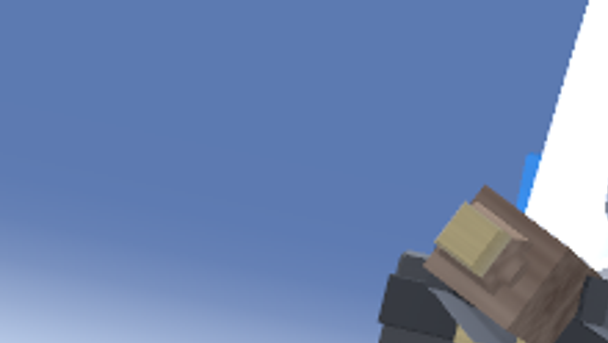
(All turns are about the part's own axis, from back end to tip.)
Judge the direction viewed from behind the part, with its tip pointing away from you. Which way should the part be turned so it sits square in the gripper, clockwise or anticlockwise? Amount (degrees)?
clockwise, 24.2 degrees
